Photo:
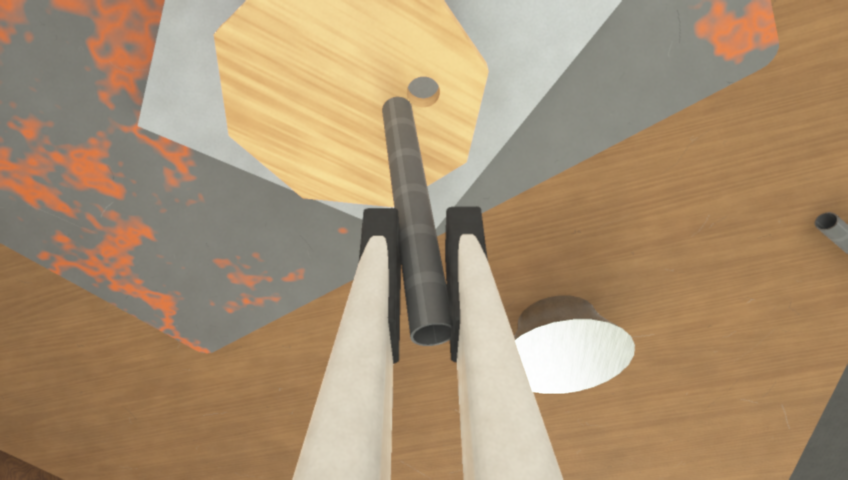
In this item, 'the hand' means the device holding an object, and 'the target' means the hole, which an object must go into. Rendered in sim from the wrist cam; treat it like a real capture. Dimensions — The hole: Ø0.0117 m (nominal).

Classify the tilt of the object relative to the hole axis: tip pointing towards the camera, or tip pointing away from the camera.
towards
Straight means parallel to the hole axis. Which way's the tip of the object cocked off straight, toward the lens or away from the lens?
Toward
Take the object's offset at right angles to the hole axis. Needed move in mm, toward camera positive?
5 mm
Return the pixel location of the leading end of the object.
(397, 109)
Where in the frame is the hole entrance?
(423, 92)
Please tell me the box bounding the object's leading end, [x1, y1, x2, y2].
[381, 96, 412, 122]
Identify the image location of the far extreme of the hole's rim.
(422, 107)
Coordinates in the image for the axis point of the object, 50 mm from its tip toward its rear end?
(413, 212)
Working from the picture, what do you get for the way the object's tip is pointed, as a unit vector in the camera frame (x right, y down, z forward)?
[-0.13, -0.76, 0.64]
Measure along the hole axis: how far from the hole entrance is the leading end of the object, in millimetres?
4 mm
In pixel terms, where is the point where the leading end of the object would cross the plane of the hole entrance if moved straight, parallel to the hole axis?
(397, 104)
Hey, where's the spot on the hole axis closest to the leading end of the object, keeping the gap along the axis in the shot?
(423, 97)
